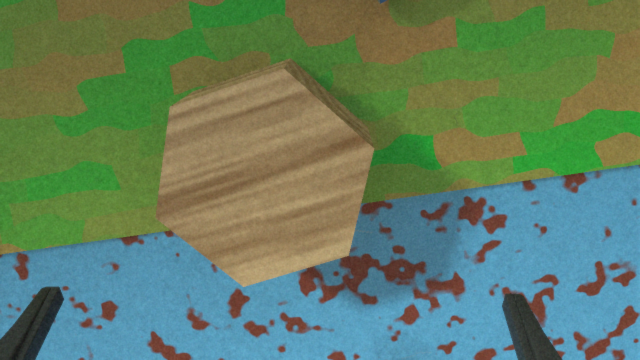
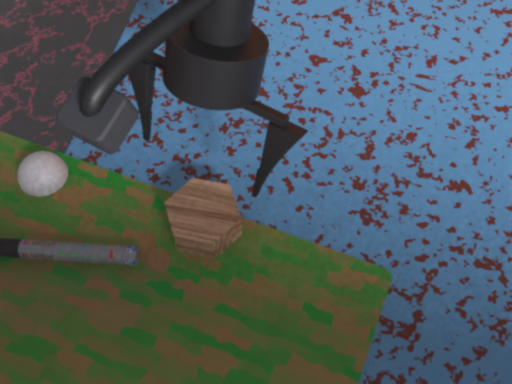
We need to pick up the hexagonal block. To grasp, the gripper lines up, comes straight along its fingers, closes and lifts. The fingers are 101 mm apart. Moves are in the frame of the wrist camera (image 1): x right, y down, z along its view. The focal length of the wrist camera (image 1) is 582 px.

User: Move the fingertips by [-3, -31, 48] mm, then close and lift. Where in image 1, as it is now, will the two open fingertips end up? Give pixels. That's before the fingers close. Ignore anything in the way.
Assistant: [120, 161] and [443, 165]

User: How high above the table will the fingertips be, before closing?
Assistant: 15 mm

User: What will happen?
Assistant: It's held firmly, and lifts cleanly.

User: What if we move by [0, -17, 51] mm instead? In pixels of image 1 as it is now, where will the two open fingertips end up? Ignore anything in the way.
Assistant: [134, 206] and [451, 210]

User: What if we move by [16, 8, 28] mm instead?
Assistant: [164, 300] and [527, 305]

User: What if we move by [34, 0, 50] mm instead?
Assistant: [240, 261] and [561, 266]

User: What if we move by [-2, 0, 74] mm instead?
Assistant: [147, 252] and [430, 256]
